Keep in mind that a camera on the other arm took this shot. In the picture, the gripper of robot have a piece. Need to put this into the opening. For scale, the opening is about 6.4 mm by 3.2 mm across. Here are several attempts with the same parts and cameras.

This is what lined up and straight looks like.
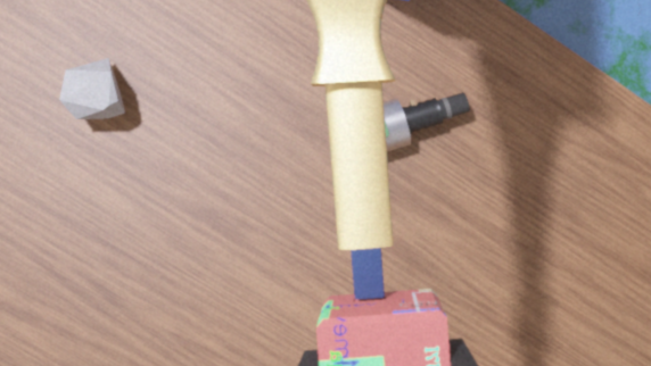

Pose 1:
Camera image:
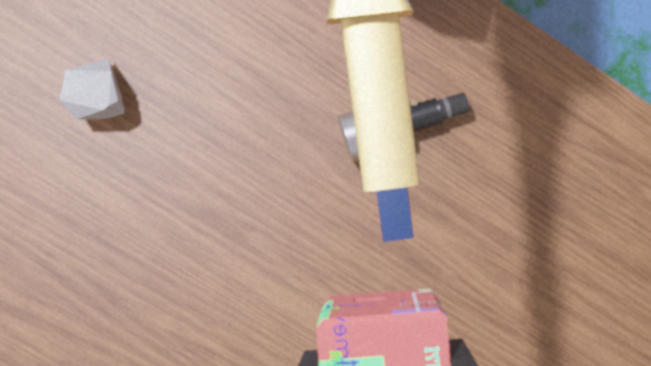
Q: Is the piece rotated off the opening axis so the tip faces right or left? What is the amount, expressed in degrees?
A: 3° right
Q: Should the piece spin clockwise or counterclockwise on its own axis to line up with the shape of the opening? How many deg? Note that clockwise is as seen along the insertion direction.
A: 1° clockwise
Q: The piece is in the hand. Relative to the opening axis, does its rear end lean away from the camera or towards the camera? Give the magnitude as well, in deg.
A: 0°
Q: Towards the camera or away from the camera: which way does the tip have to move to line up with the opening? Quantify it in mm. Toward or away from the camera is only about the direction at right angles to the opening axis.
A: 3.3 mm away
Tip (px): (398, 239)

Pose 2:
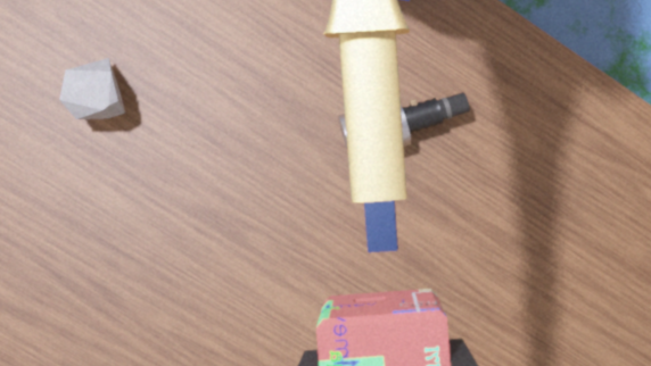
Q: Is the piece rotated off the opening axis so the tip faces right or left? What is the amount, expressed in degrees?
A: 0°
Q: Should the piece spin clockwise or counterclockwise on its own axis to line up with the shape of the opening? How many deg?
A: 3° counterclockwise
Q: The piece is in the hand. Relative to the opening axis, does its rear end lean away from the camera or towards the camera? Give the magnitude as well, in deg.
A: 0°
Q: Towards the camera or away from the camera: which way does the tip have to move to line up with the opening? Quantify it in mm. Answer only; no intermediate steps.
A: 0.1 mm towards
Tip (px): (383, 251)

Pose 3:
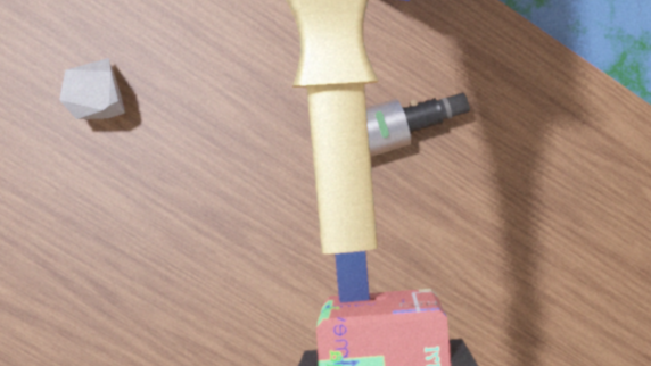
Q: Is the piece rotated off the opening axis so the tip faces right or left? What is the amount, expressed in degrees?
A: 0°
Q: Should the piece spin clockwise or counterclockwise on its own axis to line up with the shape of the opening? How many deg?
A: 6° clockwise
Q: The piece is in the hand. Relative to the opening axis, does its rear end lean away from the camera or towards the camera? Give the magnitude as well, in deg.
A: 1° towards
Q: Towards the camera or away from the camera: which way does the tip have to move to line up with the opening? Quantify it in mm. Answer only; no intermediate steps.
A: 1.3 mm away
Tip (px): (354, 300)

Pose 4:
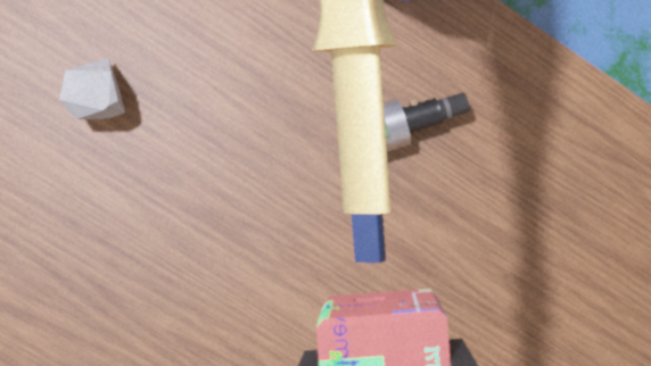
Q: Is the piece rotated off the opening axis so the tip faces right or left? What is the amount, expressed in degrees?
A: 0°
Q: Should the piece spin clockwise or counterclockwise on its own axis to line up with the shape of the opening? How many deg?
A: 31° counterclockwise
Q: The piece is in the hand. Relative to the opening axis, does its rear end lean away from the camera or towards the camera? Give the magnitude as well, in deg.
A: 2° towards
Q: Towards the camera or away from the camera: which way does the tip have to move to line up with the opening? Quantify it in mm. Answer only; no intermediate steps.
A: 3.4 mm towards
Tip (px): (370, 261)

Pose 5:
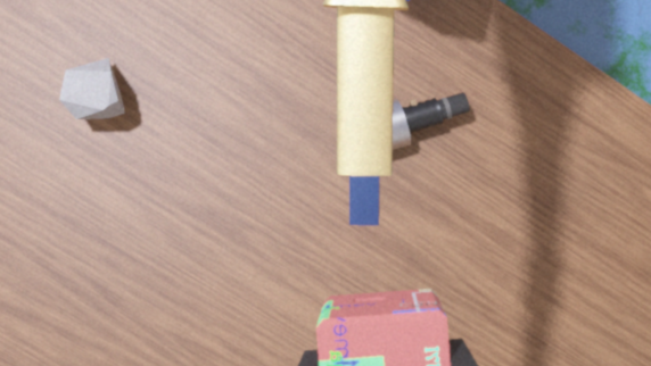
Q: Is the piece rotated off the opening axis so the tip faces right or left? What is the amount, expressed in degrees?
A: 5° left
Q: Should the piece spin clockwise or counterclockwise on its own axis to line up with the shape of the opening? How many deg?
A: 0°
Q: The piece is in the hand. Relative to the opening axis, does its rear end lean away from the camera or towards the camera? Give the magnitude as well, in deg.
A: 5° towards
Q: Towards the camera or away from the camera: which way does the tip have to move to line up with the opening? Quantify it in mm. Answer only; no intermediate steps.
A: 4.3 mm towards
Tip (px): (364, 224)
